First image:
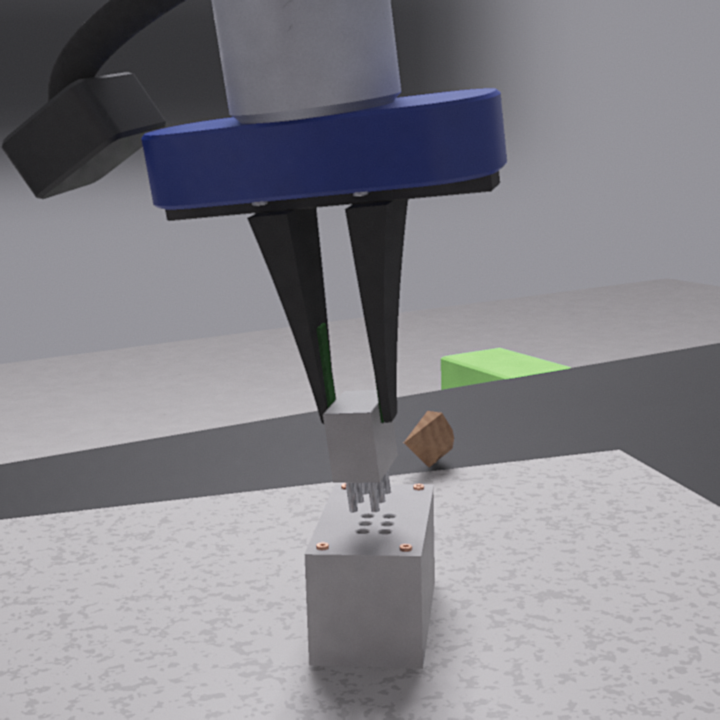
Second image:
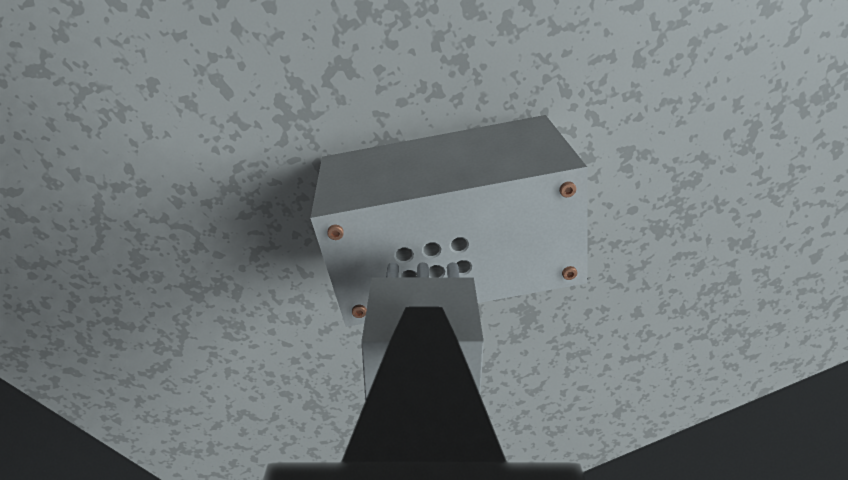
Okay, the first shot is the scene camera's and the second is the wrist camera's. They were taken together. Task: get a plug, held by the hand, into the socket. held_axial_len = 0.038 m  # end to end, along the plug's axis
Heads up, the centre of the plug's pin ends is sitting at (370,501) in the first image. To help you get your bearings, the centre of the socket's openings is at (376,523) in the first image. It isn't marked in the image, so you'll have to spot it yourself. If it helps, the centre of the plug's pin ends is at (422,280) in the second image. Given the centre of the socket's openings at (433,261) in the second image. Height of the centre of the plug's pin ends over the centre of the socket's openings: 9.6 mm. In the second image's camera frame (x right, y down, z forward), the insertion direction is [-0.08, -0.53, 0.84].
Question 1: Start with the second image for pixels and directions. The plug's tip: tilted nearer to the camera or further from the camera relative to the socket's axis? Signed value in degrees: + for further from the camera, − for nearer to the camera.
5.4
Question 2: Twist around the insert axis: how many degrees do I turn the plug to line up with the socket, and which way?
9.5°, counterclockwise
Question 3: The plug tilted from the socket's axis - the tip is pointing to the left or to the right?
Right
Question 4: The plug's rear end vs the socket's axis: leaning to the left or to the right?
Left
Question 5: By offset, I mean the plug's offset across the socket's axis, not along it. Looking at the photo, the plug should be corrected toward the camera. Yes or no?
No
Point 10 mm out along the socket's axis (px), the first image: (375,497)
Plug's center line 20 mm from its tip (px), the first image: (363,449)
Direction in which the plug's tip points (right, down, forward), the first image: [0.13, 0.96, 0.26]
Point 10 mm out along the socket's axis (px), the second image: (437,282)
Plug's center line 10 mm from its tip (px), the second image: (422,300)
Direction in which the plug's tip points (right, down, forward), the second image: [0.00, -0.46, 0.89]
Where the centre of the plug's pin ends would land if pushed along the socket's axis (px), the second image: (420,260)
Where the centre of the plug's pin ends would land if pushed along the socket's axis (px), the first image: (371,527)
